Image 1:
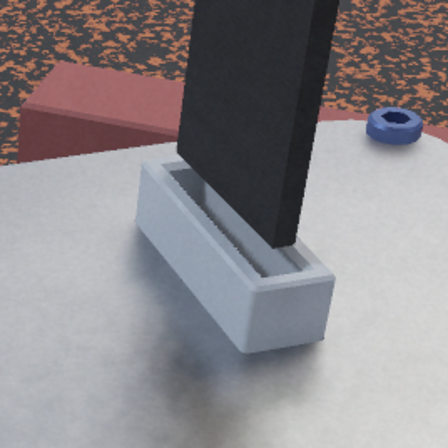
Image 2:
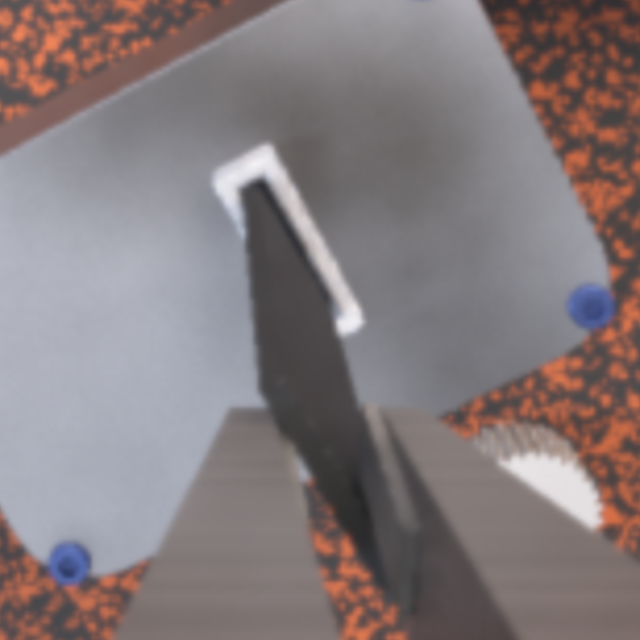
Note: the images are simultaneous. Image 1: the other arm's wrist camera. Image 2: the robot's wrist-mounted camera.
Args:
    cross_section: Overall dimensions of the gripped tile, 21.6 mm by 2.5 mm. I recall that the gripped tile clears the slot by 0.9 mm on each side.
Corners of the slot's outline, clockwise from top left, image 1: (168, 165), (206, 160), (306, 267), (265, 273)
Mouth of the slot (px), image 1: (233, 214)
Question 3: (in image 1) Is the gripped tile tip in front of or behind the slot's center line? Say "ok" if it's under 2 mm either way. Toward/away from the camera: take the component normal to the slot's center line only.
ok
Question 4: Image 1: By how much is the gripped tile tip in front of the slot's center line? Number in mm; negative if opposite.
-0.7
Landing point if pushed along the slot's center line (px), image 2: (287, 250)
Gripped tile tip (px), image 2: (287, 253)
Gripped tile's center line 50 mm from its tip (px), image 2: (314, 385)
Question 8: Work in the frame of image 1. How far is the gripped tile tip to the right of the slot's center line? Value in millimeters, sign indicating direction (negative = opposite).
-0.4
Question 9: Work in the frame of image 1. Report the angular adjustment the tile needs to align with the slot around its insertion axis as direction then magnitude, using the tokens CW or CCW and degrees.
CW 2
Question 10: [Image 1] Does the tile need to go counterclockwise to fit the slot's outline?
No
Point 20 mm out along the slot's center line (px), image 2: (298, 299)
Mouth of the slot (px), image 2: (289, 255)
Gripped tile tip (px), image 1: (232, 197)
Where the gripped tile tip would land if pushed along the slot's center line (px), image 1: (230, 210)
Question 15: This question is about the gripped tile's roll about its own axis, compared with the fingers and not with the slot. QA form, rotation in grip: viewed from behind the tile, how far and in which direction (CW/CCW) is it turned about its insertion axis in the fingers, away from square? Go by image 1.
31° CCW
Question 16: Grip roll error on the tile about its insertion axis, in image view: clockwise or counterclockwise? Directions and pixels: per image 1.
counterclockwise
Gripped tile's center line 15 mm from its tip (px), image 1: (253, 61)
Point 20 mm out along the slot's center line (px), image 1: (262, 29)
